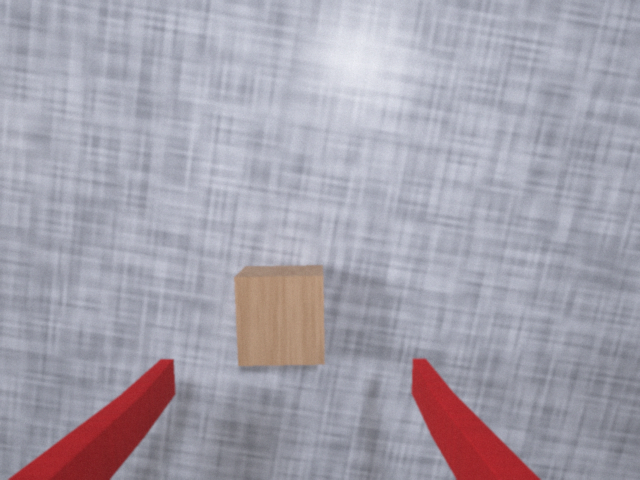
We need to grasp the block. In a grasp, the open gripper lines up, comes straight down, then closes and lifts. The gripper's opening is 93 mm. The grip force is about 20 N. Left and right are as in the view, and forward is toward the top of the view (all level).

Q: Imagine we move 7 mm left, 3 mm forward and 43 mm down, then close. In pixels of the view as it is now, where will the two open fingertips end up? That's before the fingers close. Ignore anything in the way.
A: (193, 329) and (377, 328)

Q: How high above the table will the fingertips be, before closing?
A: 31 mm

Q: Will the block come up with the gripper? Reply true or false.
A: false
